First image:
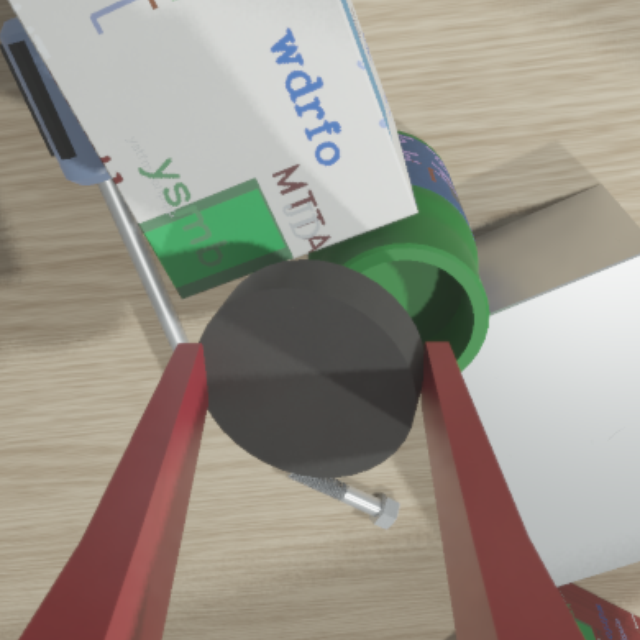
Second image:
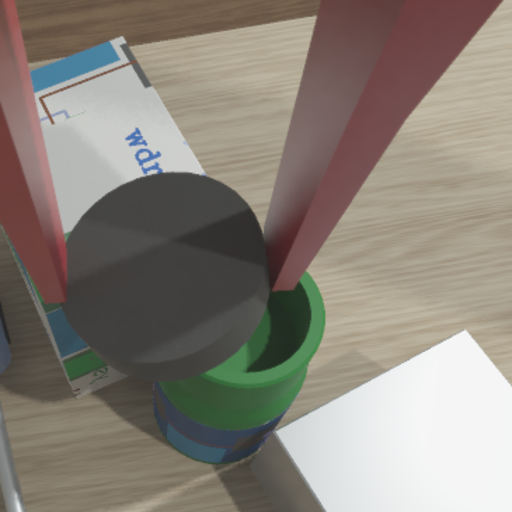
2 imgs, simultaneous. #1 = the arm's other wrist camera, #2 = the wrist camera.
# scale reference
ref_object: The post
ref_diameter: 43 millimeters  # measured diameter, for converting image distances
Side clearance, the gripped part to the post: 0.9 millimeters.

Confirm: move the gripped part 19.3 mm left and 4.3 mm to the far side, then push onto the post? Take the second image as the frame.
No. That move goes the wrong way. Tilt the gripped part's rear end 14° right and 4° to the far side, pivoting on its leading end. Shift the gripped part 19.3 mm right and 4.3 mm to the far side. Then push it straight on.
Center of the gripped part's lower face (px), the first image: [319, 356]
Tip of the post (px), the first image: [401, 325]
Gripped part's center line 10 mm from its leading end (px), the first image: [306, 381]
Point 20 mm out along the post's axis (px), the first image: [408, 372]
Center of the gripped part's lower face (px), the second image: [169, 288]
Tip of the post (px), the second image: [243, 310]
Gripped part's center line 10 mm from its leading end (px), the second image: [159, 269]
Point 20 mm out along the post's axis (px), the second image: [254, 273]
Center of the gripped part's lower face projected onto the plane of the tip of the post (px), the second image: [167, 312]
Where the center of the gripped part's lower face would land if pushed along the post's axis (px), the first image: [319, 324]
